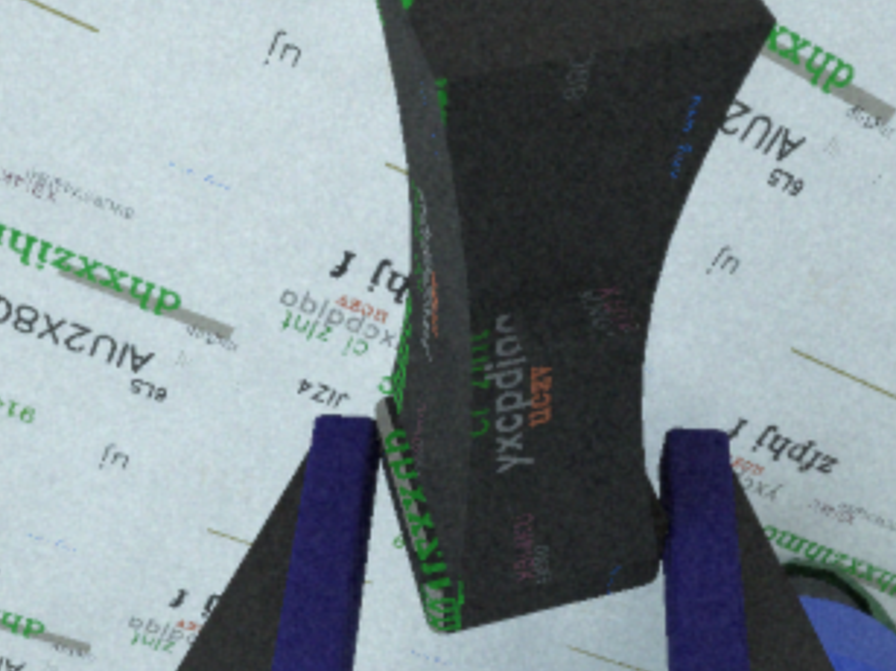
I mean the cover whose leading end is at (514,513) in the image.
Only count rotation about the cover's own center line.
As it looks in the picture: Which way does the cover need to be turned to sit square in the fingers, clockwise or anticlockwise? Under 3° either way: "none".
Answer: clockwise
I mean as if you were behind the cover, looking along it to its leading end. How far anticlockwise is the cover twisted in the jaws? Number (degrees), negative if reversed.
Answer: 19
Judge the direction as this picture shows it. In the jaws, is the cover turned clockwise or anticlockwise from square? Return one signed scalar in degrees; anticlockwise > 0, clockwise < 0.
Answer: 19
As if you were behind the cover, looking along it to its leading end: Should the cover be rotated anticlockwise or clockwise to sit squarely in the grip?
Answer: clockwise
